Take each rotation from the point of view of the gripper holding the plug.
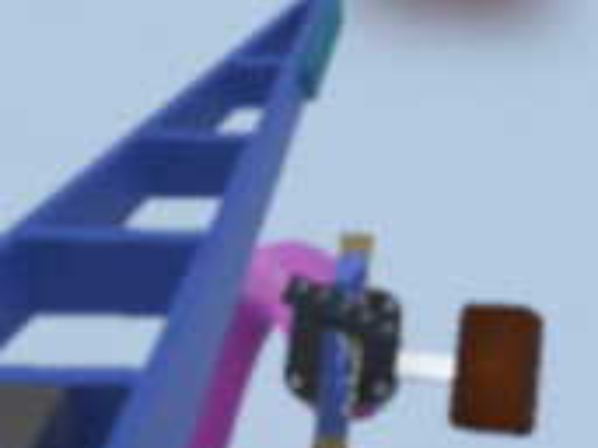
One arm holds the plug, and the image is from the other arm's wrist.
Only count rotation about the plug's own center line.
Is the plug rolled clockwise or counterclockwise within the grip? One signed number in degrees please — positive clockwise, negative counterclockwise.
-19.4

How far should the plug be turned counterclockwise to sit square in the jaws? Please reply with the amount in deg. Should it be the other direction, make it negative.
-19.4
